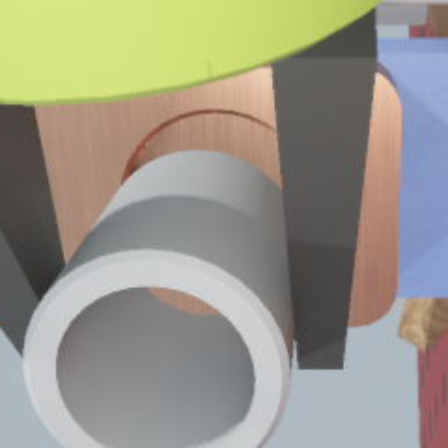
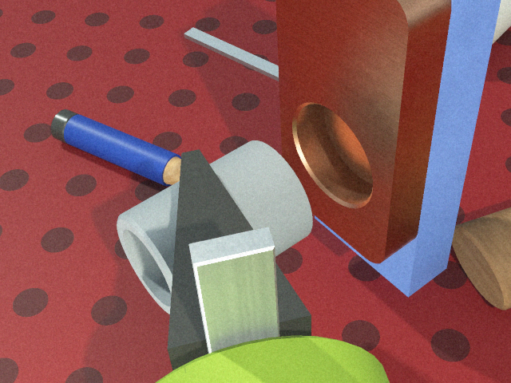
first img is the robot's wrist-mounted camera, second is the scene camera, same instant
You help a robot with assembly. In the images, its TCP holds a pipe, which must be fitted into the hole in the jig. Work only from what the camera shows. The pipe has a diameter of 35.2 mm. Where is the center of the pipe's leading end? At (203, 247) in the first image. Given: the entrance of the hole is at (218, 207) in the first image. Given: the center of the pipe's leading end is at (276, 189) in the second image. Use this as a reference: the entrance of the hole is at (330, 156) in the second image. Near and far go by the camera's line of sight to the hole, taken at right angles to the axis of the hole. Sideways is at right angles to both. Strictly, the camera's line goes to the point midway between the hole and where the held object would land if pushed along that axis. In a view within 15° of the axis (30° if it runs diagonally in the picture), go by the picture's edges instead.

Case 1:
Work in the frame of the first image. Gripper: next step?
It's lined up and straight, so push it straight in.
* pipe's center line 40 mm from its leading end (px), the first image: (166, 348)
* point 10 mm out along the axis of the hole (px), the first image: (212, 223)
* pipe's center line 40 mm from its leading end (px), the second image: (171, 253)
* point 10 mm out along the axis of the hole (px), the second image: (307, 170)
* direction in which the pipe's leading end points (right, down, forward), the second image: [0.79, -0.47, 0.39]
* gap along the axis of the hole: 23 mm
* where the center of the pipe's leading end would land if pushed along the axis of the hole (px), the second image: (330, 156)
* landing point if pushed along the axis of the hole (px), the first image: (218, 207)
